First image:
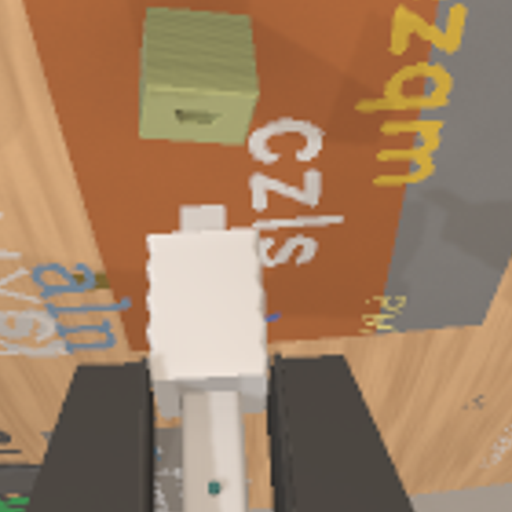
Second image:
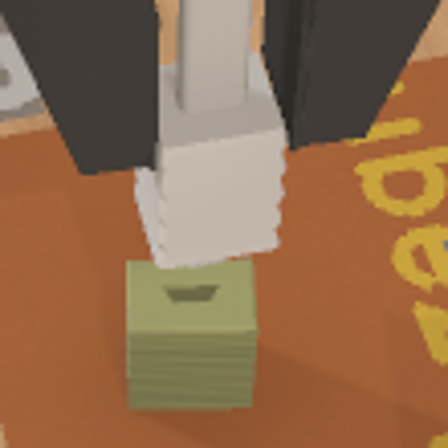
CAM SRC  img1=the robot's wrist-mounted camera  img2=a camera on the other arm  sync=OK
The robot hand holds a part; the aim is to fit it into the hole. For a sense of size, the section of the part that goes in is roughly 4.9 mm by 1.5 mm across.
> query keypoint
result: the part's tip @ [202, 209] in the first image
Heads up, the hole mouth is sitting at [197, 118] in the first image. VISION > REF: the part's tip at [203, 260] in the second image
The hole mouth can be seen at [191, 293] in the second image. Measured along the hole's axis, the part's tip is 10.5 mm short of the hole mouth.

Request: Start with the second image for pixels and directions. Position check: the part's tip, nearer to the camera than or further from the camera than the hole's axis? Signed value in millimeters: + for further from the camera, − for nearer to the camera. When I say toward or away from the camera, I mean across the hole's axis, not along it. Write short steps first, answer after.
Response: The second image: tip at [203, 260], hole at [191, 293]
The first image: tip at [202, 209], hole at [197, 118]
Let g be the gap along the axis, d the offset away from the second image's camera, and s the offset to the right in the second image
s ≈ 1.1 mm
In the second image it looks 3.2 mm out along the axis: 0.6 g + 0.8 d = 3.2
In the first image it looks 10.4 mm out along the axis: 0.73 g - 0.66 d + 0.17 s = 10.4
Solving: g = 10.5 mm, d = -3.9 mm
Answer: -3.9
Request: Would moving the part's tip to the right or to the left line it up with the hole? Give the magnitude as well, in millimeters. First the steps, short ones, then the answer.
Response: Tip at [203, 260], hole at [191, 293]
Gap along the axis ≈ 10.5 mm
Pushed straight in, it lands at [200, 323]
Its miss has a component of 10.7 px to the right
Scale that way ≈ 9.89 px/mm
Offset = 10.7 / 9.89 = 1.1 mm
Answer: 1.1 mm left
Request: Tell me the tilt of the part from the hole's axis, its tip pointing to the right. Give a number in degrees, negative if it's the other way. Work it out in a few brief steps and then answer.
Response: Tip at [203, 260]
30 mm back along its center line: [213, 45]
If it were straight, that would be at [213, 45]
The difference has a component of 0.0 px to the right
At about 11.67 px/mm, that's 0.0 / 11.67 = 0.0 mm
Its rear end leans asin(0.0 / 30) = 0° that way
Answer: 0
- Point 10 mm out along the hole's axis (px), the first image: [200, 184]
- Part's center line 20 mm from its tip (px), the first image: [209, 368]
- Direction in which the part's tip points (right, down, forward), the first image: [-0.02, -0.81, 0.58]
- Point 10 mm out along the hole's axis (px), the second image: [193, 232]
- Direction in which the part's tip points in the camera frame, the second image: [-0.03, 0.69, 0.72]
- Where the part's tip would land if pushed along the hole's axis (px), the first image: [199, 140]
